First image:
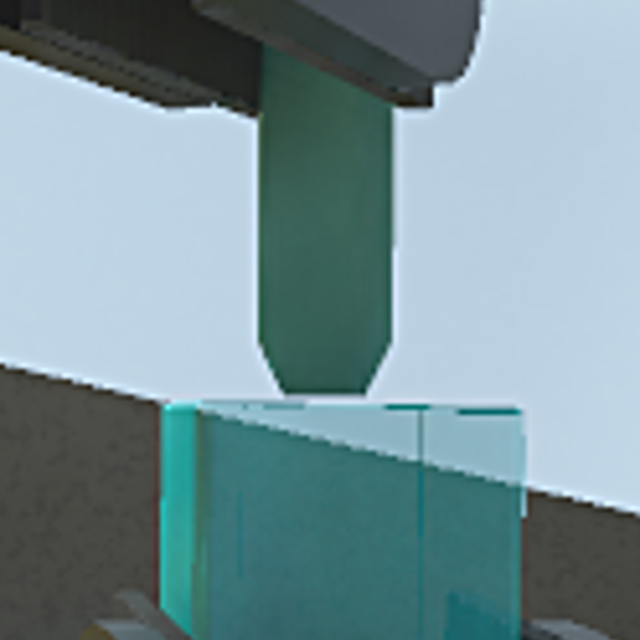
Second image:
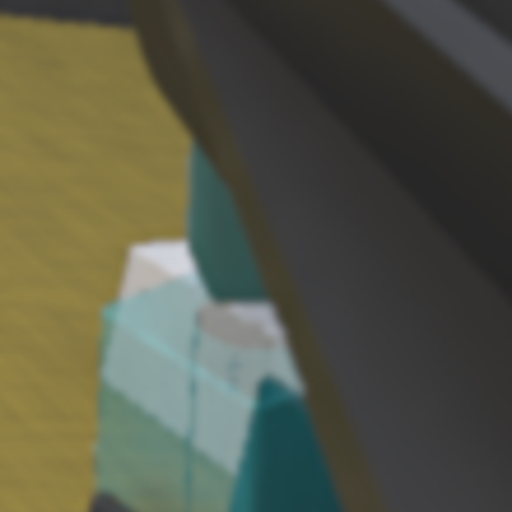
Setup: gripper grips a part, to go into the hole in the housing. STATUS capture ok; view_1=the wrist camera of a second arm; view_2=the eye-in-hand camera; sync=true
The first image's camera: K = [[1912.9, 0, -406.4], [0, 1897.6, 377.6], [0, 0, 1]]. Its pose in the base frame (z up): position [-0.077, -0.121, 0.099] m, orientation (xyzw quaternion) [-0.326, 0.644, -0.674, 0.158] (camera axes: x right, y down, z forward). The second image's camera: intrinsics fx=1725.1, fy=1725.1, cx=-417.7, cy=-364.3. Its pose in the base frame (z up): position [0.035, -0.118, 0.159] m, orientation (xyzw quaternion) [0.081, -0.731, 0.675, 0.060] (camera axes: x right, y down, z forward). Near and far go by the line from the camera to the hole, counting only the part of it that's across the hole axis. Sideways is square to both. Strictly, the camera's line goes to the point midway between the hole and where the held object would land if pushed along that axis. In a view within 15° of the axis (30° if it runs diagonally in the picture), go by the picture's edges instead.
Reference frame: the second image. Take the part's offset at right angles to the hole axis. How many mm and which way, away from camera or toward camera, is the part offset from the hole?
1 mm away from the camera.
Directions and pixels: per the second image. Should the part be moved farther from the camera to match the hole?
No
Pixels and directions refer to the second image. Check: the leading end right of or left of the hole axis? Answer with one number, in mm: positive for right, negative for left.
-2
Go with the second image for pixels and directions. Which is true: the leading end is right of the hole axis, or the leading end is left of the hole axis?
Left
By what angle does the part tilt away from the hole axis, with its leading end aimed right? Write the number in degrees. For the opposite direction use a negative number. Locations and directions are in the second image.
0
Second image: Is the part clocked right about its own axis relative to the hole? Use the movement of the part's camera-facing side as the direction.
No
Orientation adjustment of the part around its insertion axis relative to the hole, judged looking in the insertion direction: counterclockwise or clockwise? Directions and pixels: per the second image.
counterclockwise
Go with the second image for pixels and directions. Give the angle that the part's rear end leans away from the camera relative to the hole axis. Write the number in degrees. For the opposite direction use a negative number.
0
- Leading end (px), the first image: (323, 396)
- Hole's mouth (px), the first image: (331, 405)
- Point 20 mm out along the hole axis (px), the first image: (336, 127)
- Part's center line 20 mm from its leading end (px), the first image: (325, 122)
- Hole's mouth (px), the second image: (262, 316)
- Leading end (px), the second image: (241, 297)
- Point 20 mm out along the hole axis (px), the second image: (275, 88)
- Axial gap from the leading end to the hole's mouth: 1 mm
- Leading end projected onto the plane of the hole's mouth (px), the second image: (240, 304)
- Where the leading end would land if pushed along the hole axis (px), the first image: (323, 405)
